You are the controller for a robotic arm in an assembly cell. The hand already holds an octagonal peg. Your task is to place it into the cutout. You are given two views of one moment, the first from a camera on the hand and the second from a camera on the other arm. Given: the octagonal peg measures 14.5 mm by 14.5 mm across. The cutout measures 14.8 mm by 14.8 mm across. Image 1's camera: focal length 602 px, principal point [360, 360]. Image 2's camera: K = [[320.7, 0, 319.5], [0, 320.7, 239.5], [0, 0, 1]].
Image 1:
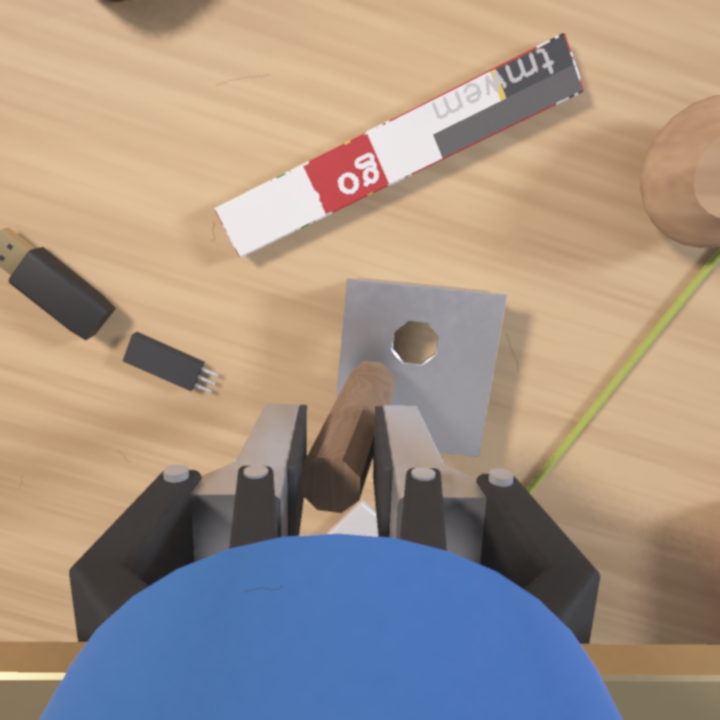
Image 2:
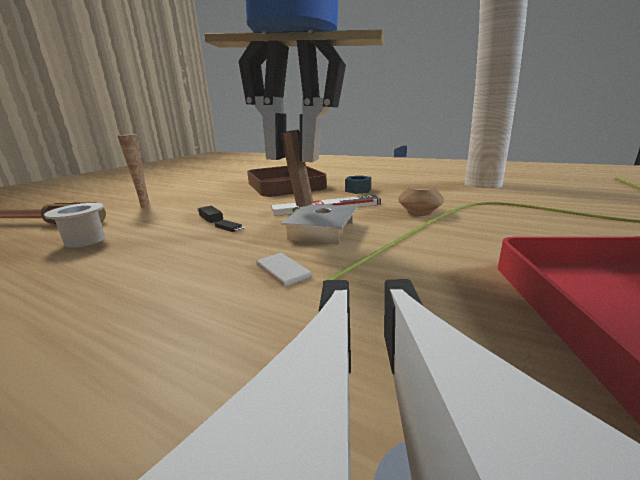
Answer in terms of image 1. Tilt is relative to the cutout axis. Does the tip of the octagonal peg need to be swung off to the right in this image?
No.
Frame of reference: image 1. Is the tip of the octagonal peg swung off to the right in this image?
Yes.
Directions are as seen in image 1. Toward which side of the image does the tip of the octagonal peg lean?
Right
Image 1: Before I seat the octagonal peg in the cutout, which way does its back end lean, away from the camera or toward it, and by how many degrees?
Away from the camera, by 2 degrees.
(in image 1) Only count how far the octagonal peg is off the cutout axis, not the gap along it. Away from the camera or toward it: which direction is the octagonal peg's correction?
Toward the camera.
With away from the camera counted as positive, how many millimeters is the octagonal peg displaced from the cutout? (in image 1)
10 mm
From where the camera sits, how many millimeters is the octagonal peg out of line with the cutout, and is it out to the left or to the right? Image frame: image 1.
15 mm, to the left
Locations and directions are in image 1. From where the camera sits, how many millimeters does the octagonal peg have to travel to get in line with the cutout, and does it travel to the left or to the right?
15 mm, to the right
